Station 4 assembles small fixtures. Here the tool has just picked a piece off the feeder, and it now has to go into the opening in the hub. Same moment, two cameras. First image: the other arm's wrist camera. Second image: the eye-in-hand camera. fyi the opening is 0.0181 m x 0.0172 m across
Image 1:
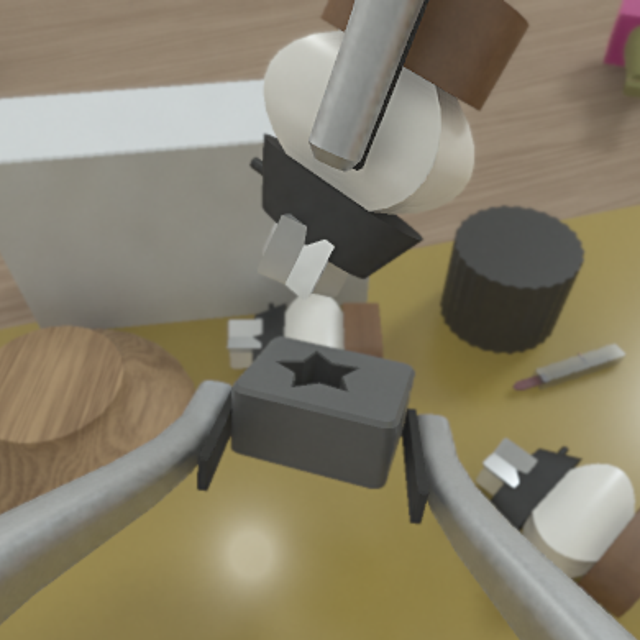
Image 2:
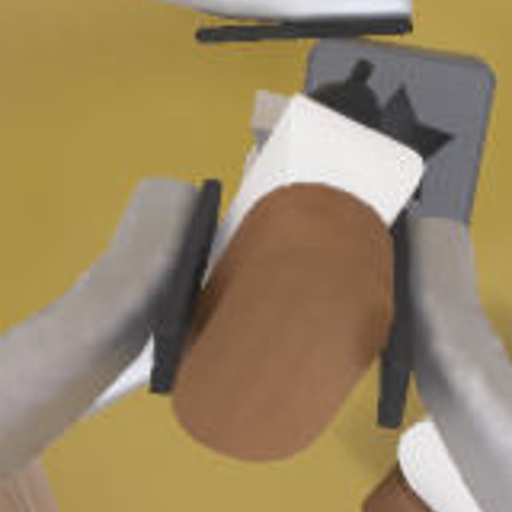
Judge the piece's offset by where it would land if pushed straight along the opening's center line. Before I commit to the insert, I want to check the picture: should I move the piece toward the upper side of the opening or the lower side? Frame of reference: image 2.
Move it toward the lower side in the picture.

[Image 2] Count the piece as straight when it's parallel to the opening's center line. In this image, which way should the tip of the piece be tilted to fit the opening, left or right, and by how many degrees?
Right, 2 degrees

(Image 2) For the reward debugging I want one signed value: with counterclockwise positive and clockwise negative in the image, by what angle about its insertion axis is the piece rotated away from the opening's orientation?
-20°

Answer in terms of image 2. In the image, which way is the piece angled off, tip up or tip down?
Tip up

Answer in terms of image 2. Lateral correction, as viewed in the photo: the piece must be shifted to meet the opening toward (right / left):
Right
